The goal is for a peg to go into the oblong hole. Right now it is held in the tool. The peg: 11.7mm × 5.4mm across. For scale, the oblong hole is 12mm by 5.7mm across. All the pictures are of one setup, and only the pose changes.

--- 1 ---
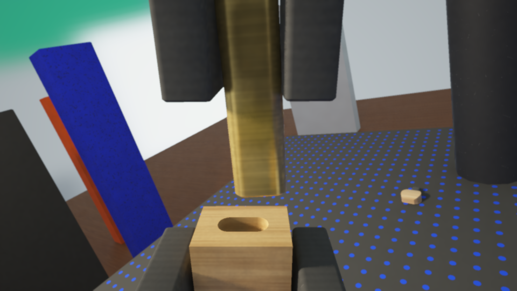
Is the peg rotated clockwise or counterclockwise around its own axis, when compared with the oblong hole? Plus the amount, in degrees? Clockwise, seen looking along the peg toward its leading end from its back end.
0°
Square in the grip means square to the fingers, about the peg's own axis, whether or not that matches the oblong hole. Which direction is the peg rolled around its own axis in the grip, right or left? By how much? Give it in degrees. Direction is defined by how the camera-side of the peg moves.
0°
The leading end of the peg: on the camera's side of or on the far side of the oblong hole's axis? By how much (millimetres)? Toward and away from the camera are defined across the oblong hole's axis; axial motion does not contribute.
Far side, 0.4 mm
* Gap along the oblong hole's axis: 8.3 mm

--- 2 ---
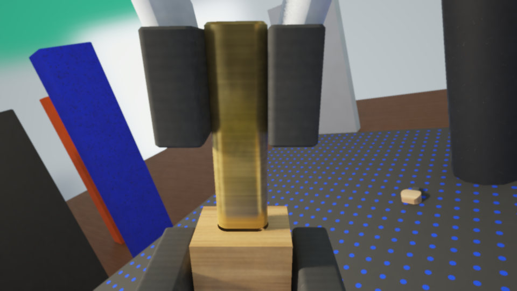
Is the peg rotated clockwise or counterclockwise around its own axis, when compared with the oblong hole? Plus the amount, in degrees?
0°
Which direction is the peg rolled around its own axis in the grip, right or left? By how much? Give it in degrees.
0°
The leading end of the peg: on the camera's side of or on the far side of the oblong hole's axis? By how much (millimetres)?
0.0 mm
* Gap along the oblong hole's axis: 0.2 mm
